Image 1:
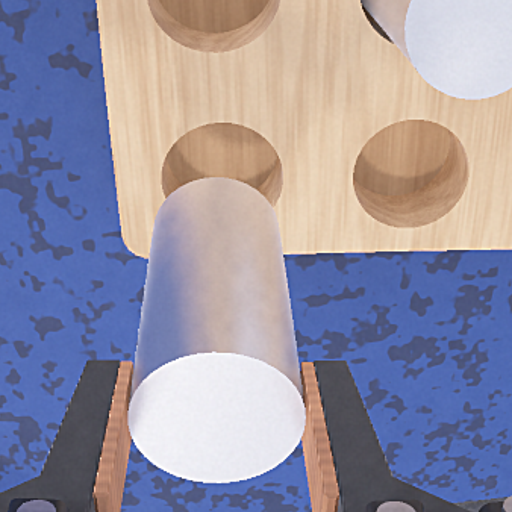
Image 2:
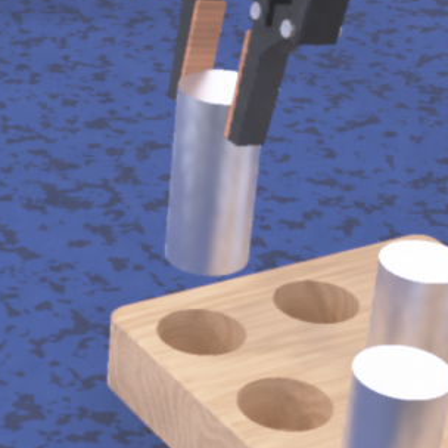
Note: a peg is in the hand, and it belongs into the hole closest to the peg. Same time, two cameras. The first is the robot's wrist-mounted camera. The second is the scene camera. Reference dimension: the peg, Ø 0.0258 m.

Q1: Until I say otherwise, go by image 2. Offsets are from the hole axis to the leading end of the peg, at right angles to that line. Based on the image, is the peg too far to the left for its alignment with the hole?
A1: Yes
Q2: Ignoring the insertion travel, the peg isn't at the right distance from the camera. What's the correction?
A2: Bring it closer to the camera.
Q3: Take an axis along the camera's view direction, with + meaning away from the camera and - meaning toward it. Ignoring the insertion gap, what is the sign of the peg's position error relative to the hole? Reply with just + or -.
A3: +
